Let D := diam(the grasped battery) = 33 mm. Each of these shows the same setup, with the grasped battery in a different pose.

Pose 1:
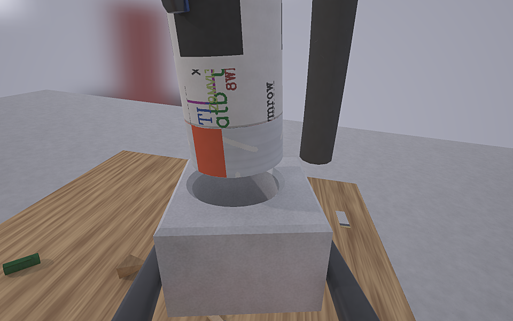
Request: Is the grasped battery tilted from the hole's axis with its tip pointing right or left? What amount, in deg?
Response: right, 3 deg

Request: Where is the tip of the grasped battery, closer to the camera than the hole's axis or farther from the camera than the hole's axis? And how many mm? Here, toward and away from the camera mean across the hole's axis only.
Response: closer, 3 mm

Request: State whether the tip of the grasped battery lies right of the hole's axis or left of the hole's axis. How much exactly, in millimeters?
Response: right, 1 mm

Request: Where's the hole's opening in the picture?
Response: (236, 179)

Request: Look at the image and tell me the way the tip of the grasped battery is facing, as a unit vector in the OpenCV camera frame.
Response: [0.05, 0.90, 0.43]

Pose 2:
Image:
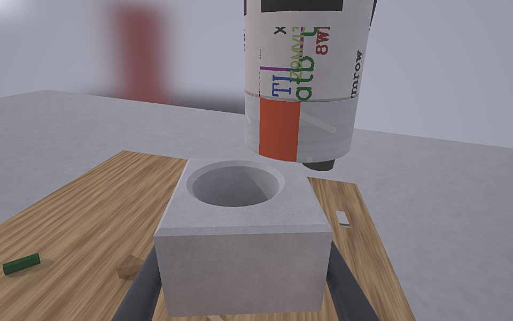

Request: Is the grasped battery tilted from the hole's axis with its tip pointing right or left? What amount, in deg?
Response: 0 deg

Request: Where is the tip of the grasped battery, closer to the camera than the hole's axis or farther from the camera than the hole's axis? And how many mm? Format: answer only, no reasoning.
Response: closer, 11 mm

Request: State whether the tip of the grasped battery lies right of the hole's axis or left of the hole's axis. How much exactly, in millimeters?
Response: right, 21 mm

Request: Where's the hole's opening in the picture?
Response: (236, 179)

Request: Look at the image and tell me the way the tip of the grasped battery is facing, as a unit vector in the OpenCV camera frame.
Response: [-0.01, 0.92, 0.40]

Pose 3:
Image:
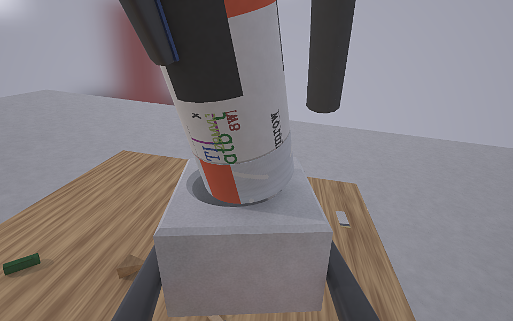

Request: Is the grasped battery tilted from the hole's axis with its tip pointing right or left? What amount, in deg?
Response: right, 10 deg

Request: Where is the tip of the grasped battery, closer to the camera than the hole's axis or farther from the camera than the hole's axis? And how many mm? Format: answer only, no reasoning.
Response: closer, 5 mm

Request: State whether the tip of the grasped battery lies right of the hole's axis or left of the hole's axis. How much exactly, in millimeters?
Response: right, 5 mm

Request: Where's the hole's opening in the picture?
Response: (236, 179)

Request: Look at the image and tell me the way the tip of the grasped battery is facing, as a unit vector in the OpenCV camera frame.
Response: [0.16, 0.79, 0.59]

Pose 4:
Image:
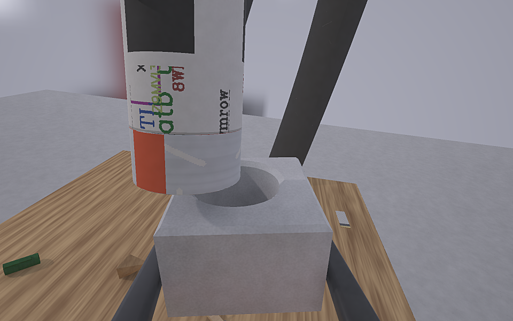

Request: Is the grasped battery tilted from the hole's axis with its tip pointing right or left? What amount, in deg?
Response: left, 4 deg

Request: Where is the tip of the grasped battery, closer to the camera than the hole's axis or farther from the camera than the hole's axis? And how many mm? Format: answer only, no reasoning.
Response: closer, 13 mm

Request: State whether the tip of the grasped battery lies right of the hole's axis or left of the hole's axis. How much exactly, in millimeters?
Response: left, 16 mm

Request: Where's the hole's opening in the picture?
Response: (236, 179)

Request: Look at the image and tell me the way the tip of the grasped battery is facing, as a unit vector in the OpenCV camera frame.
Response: [-0.05, 0.97, 0.25]

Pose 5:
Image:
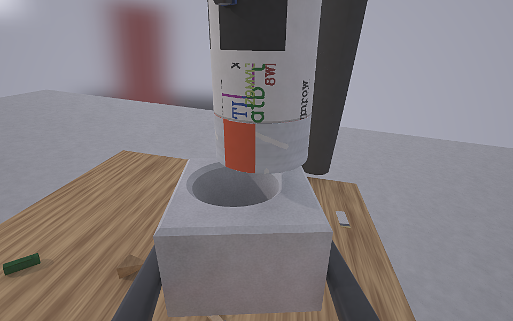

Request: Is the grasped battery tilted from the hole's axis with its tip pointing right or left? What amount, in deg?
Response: 0 deg

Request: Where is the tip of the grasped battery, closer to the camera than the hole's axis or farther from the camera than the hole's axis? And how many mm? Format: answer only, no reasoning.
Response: closer, 2 mm

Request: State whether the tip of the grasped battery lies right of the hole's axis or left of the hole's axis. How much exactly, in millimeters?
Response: right, 10 mm

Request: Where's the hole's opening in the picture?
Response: (236, 179)

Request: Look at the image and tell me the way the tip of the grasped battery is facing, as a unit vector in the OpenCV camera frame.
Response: [-0.01, 0.92, 0.40]

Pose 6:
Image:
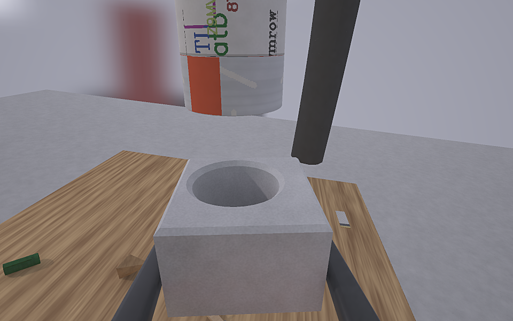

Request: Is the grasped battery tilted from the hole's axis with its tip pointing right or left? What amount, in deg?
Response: 0 deg

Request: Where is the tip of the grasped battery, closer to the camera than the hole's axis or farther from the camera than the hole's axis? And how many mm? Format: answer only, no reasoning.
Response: 0 mm

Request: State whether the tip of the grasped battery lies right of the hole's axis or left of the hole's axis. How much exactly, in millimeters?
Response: 0 mm

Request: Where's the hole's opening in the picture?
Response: (236, 179)

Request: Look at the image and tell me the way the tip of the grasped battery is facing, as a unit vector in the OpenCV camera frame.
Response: [-0.01, 0.92, 0.40]

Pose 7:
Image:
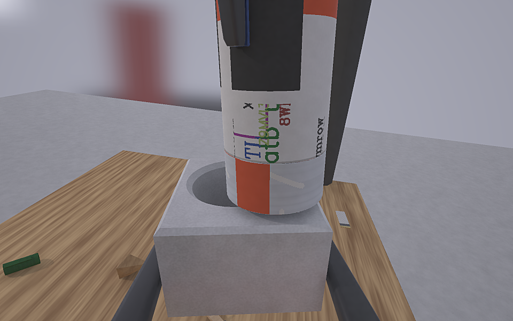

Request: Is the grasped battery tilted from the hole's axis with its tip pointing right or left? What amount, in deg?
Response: right, 1 deg

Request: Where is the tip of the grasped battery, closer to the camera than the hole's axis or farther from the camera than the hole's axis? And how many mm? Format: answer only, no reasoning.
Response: closer, 11 mm

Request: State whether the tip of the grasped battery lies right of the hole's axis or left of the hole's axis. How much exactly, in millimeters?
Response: right, 14 mm

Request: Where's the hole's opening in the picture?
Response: (236, 179)

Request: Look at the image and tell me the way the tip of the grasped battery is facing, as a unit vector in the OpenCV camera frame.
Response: [0.02, 0.93, 0.36]

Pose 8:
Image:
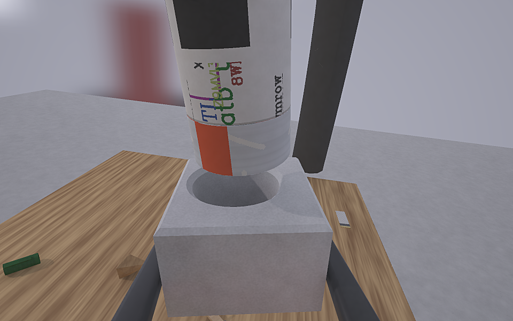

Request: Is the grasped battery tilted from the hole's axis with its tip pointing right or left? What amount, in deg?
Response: right, 4 deg

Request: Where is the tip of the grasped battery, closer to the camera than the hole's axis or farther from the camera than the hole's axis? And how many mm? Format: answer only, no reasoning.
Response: closer, 6 mm

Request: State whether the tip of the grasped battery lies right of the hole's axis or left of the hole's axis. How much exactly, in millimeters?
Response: right, 3 mm

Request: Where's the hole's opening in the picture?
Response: (236, 179)

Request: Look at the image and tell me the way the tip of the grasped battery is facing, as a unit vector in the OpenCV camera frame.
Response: [0.06, 0.87, 0.49]
